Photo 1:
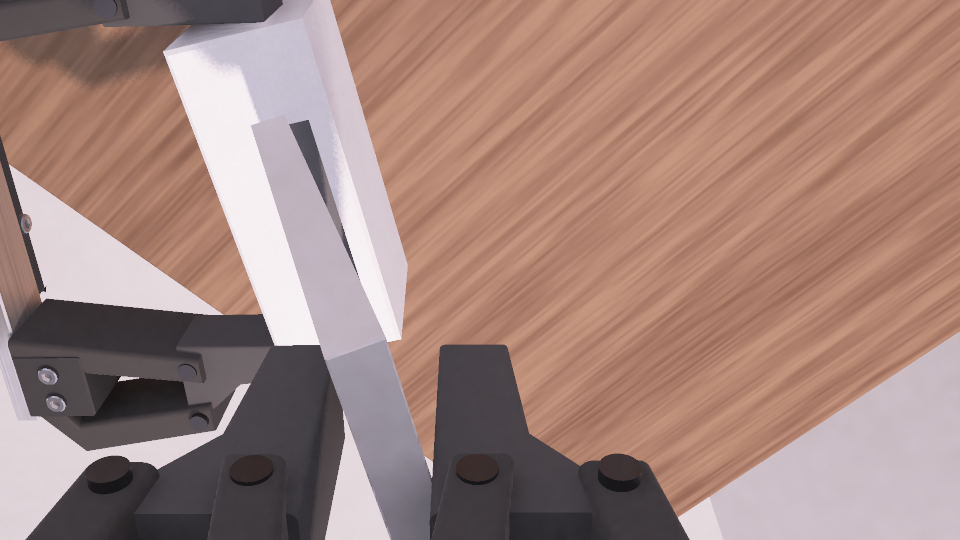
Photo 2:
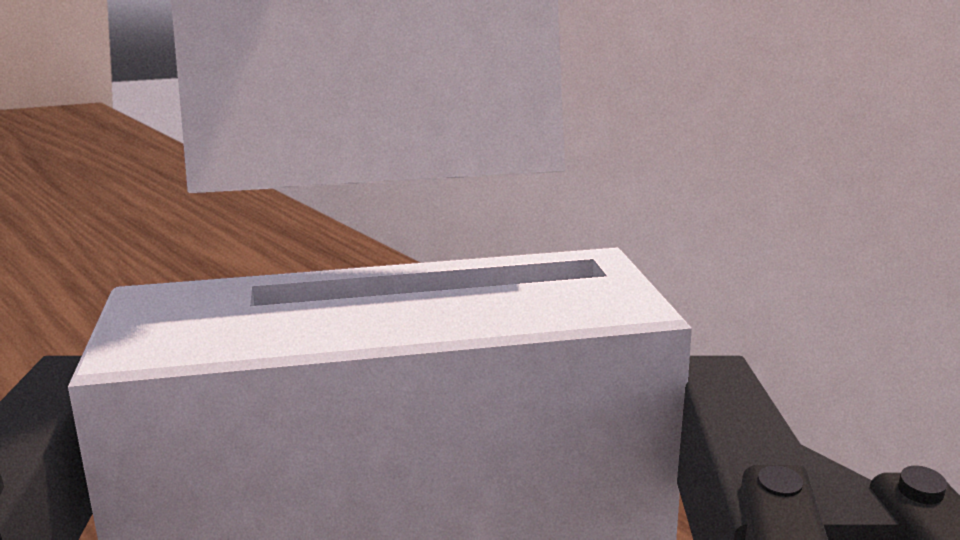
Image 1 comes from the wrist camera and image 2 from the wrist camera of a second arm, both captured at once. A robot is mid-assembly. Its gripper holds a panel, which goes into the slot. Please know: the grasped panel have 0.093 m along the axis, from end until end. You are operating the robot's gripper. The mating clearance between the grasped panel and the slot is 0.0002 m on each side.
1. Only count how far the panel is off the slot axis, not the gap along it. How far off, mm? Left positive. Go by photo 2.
6.2 mm

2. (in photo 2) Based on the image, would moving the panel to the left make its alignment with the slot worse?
Yes

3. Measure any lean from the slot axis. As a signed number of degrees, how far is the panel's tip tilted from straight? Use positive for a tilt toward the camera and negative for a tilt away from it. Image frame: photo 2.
+15°

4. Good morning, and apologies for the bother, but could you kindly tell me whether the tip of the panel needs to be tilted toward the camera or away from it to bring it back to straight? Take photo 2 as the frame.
Away

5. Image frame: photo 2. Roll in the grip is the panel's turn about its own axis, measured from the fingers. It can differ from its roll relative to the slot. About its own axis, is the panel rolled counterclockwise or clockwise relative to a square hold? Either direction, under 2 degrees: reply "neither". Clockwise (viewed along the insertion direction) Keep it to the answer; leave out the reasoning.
Counterclockwise

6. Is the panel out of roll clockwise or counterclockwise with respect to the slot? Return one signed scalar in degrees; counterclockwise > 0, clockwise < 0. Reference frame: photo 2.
0

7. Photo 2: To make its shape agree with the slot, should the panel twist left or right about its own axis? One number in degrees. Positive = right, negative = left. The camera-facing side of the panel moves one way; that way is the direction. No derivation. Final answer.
0

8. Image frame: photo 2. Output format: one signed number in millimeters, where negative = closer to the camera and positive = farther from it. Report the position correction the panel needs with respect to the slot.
1.0

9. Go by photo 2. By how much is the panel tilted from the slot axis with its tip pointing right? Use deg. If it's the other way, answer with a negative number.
1
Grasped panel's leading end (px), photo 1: (307, 234)
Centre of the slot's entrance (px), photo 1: (327, 230)
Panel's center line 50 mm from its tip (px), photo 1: (351, 350)
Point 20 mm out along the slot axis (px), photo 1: (315, 272)
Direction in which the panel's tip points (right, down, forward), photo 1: [-0.29, -0.39, 0.88]
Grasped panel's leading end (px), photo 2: (380, 182)
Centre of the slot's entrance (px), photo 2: (430, 281)
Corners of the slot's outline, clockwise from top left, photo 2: (252, 286), (593, 258), (607, 276), (250, 306)
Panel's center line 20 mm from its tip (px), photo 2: (370, 28)
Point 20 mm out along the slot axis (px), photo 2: (425, 141)
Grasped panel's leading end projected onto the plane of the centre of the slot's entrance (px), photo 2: (386, 286)
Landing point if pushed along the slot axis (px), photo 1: (316, 205)

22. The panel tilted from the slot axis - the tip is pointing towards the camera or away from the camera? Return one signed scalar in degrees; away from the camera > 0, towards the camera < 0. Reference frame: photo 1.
8

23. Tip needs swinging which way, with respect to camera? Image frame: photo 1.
Toward the camera.

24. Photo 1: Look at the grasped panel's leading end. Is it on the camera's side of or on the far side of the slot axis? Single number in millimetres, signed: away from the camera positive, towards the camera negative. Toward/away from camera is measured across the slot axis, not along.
-5.1

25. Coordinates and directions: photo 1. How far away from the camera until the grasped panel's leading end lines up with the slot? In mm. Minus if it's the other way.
5.1
